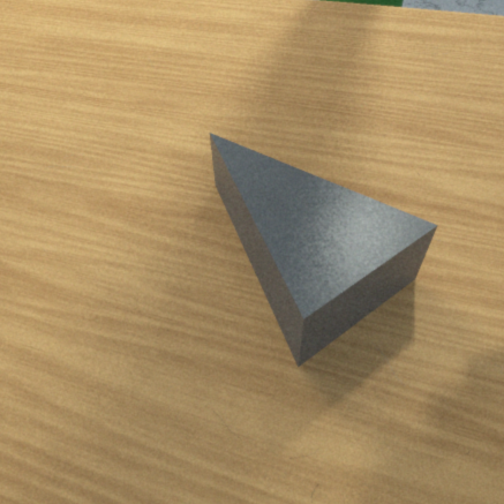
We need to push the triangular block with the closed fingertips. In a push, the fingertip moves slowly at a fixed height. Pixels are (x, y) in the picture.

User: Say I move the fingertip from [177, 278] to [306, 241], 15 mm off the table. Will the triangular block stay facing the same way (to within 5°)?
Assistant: Yes.
